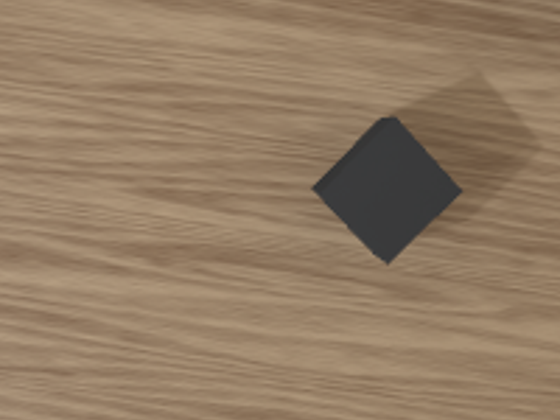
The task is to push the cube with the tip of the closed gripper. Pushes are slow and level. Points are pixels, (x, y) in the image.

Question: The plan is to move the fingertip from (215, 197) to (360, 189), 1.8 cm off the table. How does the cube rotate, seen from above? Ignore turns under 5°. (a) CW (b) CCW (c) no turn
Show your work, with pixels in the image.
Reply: In the image, it goes mostly right.
The center of mass is at (383, 189).
The push's line passes through the center of mass.
Pushing right, through the center of mass, slides it with almost no turn.
Answer: c
